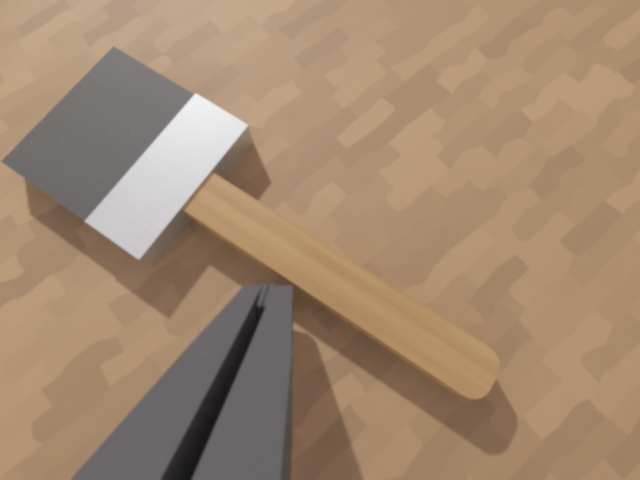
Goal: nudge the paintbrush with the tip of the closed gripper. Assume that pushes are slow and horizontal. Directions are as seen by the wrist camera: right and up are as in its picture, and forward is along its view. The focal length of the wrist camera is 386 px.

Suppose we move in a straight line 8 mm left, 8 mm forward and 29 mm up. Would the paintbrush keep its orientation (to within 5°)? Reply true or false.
false
